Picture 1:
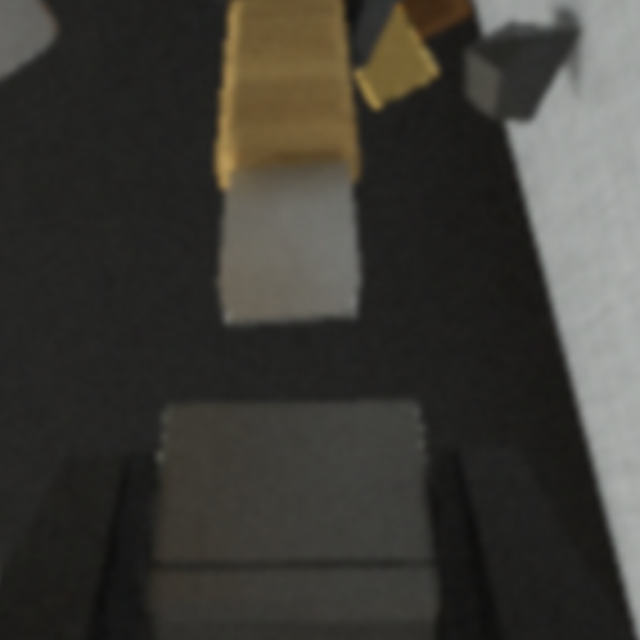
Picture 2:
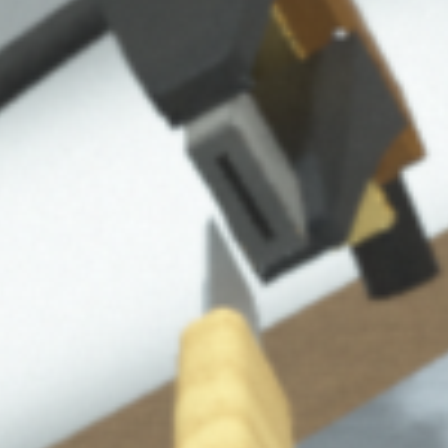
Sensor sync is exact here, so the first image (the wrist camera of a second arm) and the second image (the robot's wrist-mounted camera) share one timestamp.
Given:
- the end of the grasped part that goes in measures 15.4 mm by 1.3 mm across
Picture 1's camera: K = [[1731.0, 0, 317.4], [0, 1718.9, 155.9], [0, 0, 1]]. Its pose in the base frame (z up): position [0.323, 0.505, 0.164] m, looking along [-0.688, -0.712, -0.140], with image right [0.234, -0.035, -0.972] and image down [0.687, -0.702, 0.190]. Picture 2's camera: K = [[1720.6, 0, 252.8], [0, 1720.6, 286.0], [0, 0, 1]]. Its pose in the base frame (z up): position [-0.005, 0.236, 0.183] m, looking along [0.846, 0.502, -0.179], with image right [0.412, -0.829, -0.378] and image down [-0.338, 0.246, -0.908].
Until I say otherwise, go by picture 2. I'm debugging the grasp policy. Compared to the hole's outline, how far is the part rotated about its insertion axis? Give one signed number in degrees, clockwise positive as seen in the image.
4°

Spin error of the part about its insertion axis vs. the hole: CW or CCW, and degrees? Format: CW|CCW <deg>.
CW 4

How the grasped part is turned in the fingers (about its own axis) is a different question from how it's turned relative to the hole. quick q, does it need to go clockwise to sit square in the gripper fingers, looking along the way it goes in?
yes

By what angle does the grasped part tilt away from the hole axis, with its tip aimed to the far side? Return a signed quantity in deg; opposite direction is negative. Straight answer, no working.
0

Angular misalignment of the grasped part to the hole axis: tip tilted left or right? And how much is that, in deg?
0°

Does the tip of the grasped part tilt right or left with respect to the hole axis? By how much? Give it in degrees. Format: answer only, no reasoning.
0°

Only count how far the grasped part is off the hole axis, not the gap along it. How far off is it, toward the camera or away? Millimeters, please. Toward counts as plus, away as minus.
-1.2 mm

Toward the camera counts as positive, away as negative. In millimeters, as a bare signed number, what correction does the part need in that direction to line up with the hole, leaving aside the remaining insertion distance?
1.2

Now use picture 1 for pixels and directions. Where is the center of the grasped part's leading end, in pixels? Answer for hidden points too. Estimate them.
(290, 318)

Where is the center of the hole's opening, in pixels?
(292, 443)

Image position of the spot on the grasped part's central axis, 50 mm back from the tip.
(288, 142)

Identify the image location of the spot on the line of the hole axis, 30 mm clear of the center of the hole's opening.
(290, 300)

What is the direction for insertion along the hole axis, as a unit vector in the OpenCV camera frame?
[0.02, 0.38, -0.92]

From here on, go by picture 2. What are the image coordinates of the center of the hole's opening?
(245, 198)

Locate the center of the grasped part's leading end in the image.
(231, 252)

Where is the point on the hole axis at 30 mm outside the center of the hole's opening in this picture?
(249, 268)

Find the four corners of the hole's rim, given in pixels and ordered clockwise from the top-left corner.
(214, 158), (226, 152), (276, 237), (265, 243)

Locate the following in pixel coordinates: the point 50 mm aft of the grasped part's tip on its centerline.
(235, 402)

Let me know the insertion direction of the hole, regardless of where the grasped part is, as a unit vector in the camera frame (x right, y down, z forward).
[-0.02, -0.38, 0.93]

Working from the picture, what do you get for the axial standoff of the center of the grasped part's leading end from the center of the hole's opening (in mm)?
20.3 mm

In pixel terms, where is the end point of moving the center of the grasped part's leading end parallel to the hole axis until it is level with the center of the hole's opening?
(229, 206)

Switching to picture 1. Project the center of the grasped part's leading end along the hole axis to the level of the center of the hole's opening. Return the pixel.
(291, 417)
